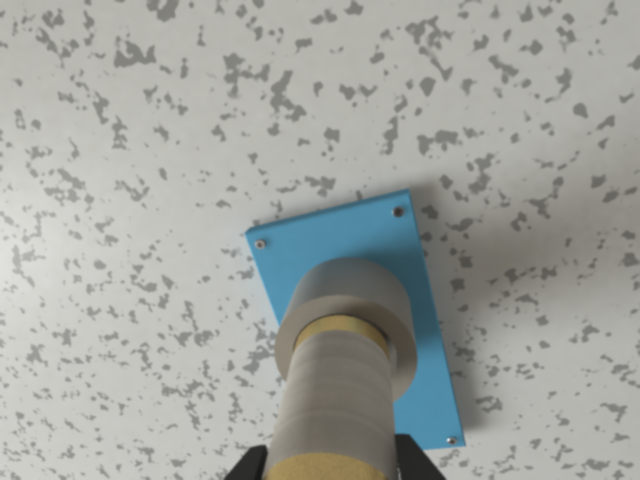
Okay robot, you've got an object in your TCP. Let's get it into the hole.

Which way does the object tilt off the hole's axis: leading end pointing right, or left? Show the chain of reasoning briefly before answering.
Leading end at (341, 350)
30 mm back along its center line: (335, 427)
If it were straight, that would be at (331, 423)
The difference has a component of 4.6 px right
At about 3.94 px/mm, that's 4.6 / 3.94 = 1.2 mm
Its rear end leans asin(1.2 / 30) = 2° that way, so its leading end points left
Answer: Left

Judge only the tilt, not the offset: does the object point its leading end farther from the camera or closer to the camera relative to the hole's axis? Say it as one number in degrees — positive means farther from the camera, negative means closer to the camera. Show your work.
Leading end at (341, 350)
30 mm back along its center line: (335, 427)
If it were straight, that would be at (331, 423)
The difference has a component of 3.9 px farther from the camera
At about 2.96 px/mm, that's 3.9 / 2.96 = 1.3 mm
Its rear end leans asin(1.3 / 30) = 2° that way, so its leading end points closer to the camera
Answer: -2

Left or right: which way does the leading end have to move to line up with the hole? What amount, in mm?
Right, 1.1 mm

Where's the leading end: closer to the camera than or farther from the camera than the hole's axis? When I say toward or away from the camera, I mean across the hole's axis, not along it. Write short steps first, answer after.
Leading end at (341, 350), hole at (343, 358)
Gap along the axis ≈ 2.6 mm
Pushed straight in, it lands at (342, 345)
Its miss has a component of 12.4 px closer to the camera
Scale that way ≈ 2.48 px/mm
Offset = 12.4 / 2.48 = 5.0 mm
Answer: Closer

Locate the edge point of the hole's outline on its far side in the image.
(338, 398)

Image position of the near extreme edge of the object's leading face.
(346, 317)

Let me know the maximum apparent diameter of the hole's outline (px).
105 px

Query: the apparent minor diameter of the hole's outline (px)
85 px

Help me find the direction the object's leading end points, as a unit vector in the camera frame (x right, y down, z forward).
[0.11, -0.41, 0.91]

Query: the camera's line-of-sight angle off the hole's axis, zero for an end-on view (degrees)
38 deg
